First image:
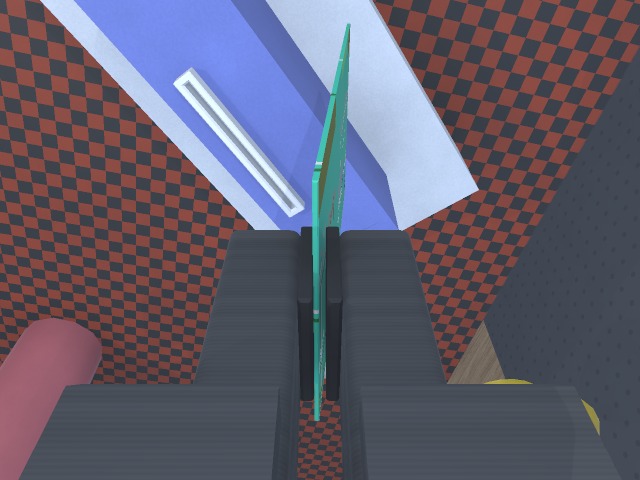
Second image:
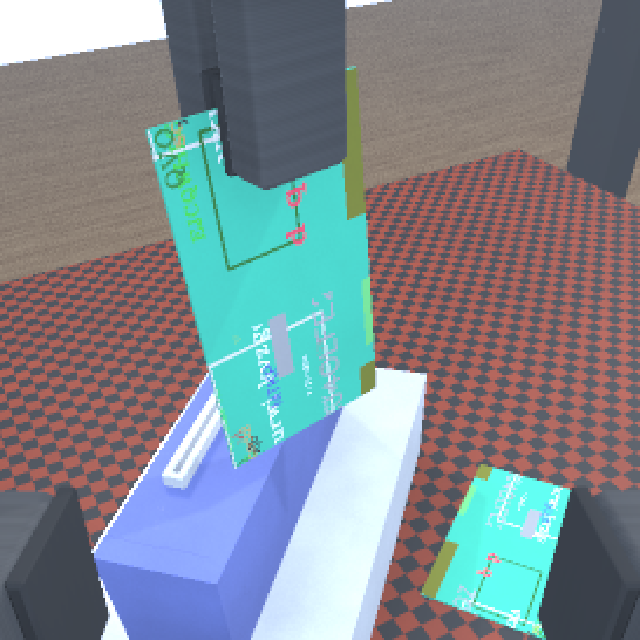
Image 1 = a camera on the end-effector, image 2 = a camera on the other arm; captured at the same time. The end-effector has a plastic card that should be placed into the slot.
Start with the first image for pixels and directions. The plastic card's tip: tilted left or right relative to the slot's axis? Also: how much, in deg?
6 degrees right
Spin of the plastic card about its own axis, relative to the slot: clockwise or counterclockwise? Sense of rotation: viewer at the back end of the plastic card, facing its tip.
Clockwise
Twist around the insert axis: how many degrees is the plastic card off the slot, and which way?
35°, clockwise
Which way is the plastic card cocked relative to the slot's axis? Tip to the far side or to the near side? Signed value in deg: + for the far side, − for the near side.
-1
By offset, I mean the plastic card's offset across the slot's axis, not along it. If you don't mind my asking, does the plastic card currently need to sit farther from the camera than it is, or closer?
farther
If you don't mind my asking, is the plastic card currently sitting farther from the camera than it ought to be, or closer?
closer
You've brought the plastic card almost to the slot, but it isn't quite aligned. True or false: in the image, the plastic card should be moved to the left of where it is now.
True
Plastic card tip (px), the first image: (345, 117)
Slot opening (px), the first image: (244, 151)
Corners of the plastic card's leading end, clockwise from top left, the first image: (346, 28), (350, 28), (344, 190), (342, 190)
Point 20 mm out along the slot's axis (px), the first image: (235, 181)
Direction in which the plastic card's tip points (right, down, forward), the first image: [0.10, -0.59, 0.80]
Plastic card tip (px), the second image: (309, 425)
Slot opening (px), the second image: (210, 413)
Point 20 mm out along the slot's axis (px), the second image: (199, 361)
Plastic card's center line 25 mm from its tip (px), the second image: (297, 351)
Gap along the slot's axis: 7.2 mm
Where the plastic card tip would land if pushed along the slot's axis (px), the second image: (310, 443)
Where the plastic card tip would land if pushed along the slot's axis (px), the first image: (344, 109)
